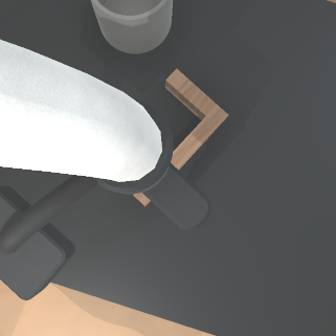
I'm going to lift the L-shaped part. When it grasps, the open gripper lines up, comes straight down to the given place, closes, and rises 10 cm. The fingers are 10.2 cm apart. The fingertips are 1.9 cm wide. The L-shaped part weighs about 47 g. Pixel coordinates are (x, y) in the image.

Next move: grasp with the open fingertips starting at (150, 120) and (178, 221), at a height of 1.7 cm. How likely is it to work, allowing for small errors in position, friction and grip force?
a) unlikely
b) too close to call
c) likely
c
